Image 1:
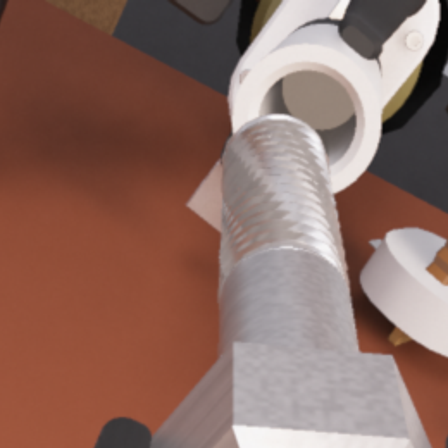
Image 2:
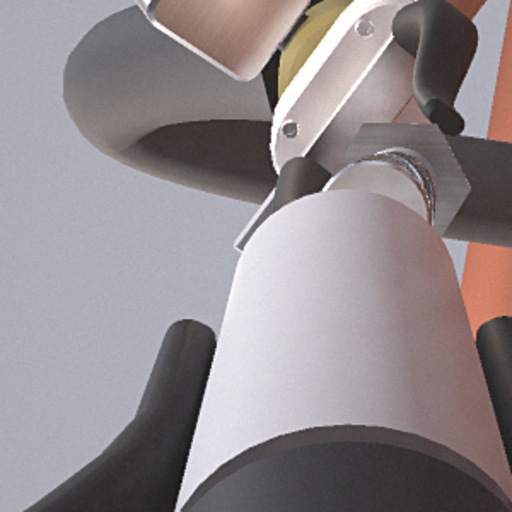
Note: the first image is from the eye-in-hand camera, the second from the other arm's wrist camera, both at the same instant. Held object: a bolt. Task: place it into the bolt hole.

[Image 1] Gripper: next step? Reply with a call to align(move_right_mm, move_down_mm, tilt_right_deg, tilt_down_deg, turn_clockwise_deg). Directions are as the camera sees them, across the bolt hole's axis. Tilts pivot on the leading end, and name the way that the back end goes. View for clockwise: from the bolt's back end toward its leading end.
align(3.1, -2.2, -7, -13, 0)
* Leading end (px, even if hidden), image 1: (275, 163)
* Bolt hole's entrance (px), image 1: (306, 123)
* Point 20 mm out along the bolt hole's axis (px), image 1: (297, 144)
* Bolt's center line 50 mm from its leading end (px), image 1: (288, 354)
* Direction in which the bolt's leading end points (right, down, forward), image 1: [-0.05, -0.63, 0.77]
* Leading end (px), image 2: (372, 219)
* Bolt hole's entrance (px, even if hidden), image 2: (345, 296)
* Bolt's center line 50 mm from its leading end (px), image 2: (393, 193)
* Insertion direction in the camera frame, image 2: [0.01, 0.42, -0.91]
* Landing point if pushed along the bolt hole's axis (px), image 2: (378, 288)
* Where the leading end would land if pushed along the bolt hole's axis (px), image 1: (288, 137)
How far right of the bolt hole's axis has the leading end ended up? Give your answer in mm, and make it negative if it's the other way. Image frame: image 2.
3.7
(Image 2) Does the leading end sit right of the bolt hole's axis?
Yes
